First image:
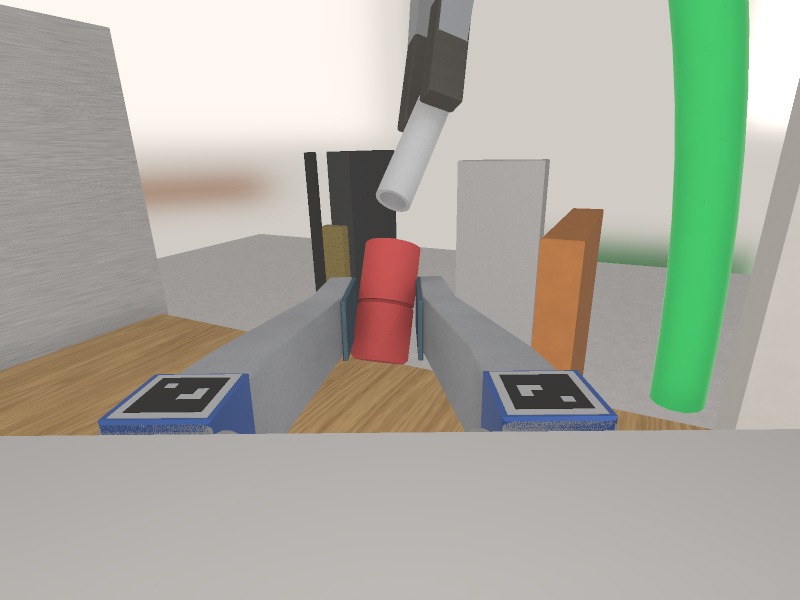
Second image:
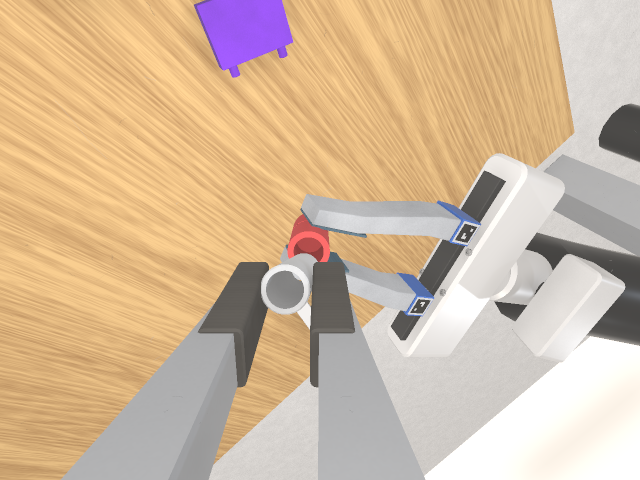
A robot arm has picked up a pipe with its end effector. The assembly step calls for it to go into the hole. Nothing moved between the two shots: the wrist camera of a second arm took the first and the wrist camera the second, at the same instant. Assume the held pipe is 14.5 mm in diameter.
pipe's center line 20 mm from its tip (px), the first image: (410, 160)
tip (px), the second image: (303, 269)
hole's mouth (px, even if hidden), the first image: (393, 247)
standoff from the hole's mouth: 19.0 mm
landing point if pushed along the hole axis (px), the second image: (305, 255)
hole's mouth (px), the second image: (308, 251)
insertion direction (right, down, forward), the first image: [-0.12, 0.98, -0.17]
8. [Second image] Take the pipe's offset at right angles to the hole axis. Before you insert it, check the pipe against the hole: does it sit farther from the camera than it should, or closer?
Farther
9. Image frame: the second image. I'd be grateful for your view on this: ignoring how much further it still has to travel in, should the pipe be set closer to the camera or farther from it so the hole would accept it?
closer
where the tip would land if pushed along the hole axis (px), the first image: (387, 246)
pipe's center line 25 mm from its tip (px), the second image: (298, 275)
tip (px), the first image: (392, 200)
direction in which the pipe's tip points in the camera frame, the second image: [0.04, -0.02, 1.00]
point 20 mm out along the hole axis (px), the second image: (307, 266)
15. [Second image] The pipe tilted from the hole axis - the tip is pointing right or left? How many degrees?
4° right
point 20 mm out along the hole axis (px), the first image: (399, 198)
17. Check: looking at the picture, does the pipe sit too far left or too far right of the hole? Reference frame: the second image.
Too far left
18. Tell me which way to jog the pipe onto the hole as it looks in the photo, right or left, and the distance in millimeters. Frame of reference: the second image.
Right, 1.5 millimeters
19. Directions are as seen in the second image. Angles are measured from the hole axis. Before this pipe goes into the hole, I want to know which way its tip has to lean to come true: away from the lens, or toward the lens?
Toward the lens
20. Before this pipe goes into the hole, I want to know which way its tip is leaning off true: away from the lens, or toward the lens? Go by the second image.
Away from the lens
